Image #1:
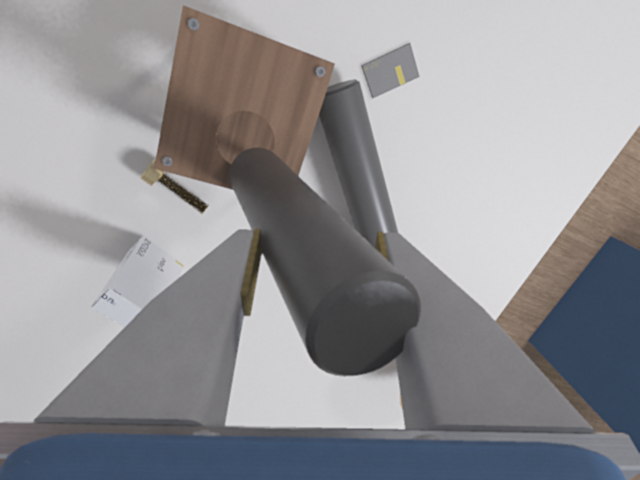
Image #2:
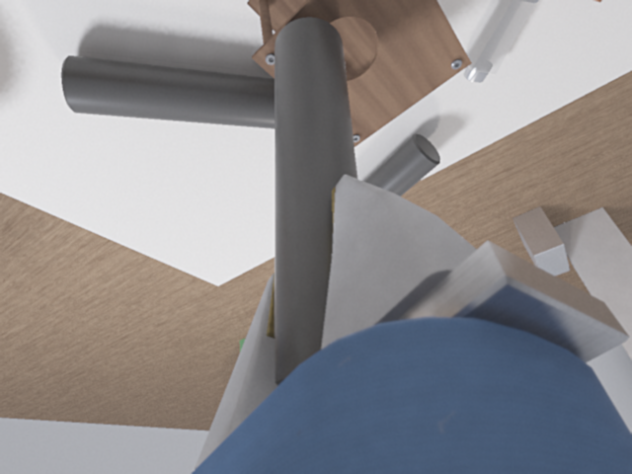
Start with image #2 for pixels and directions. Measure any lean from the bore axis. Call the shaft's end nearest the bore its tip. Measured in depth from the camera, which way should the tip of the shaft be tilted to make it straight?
Away from the camera
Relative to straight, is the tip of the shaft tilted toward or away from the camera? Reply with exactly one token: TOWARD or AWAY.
TOWARD
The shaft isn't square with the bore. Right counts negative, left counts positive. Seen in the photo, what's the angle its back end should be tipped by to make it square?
-8°
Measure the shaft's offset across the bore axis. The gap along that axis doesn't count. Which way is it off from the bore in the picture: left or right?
Left
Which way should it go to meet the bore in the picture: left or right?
Right
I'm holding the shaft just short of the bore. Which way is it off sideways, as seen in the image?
Left.
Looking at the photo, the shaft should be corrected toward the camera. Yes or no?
No
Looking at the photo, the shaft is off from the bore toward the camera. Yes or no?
Yes
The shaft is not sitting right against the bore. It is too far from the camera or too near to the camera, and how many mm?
Too near to the camera, by 9.1 mm.
